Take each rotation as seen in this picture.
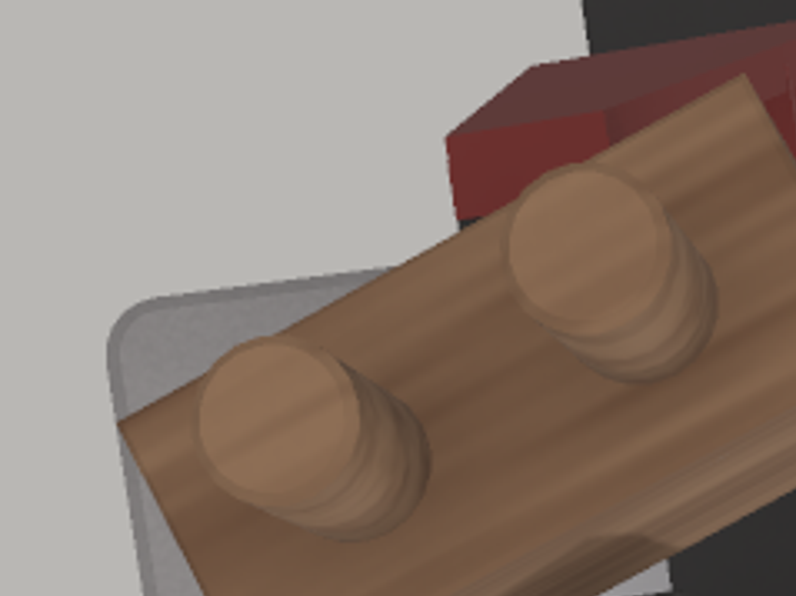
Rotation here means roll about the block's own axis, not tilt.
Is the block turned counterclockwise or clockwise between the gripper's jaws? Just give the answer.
Counterclockwise

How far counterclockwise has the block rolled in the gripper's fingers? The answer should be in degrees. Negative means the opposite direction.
20
